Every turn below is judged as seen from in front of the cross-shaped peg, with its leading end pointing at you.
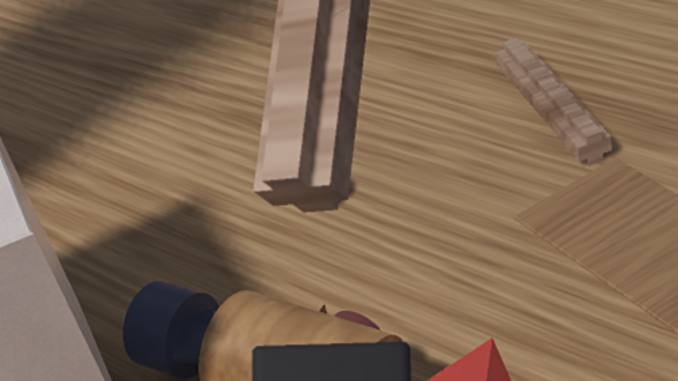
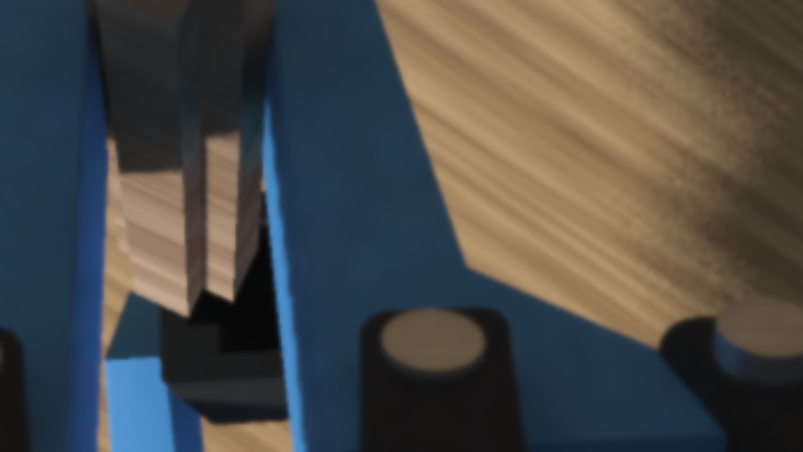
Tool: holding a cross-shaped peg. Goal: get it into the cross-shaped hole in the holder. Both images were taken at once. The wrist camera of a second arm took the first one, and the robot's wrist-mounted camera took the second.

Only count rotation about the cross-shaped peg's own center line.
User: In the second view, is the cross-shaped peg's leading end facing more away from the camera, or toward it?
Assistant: Away
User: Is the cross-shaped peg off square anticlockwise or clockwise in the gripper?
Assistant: Anticlockwise
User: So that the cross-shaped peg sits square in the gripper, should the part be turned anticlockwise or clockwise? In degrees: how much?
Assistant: Clockwise, 27°
